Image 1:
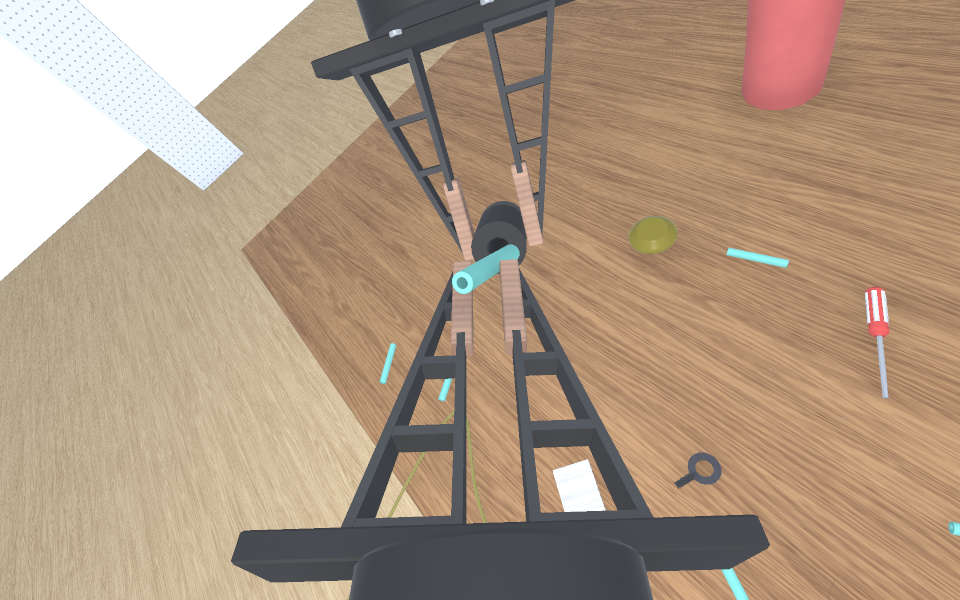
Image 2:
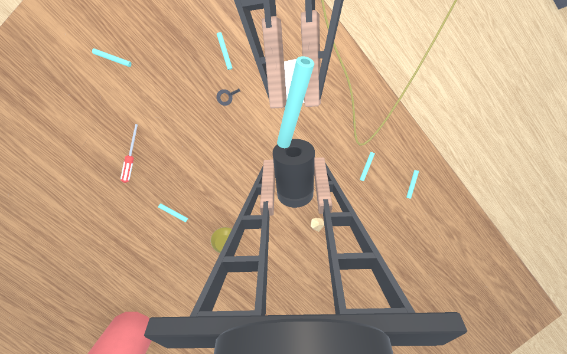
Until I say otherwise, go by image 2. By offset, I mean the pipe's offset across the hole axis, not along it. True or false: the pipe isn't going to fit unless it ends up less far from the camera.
True
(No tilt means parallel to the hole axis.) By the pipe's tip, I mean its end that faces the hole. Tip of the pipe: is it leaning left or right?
Left.
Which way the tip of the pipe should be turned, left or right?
It should be turned to the right.
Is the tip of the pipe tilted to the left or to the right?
The tip is tilted to the left.
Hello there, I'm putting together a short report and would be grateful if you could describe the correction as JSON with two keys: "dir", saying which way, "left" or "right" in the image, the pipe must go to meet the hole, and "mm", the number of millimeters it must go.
{"dir": "right", "mm": 5}
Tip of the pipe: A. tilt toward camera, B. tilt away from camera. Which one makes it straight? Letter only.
A
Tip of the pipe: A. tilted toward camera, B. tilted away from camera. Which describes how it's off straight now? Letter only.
B
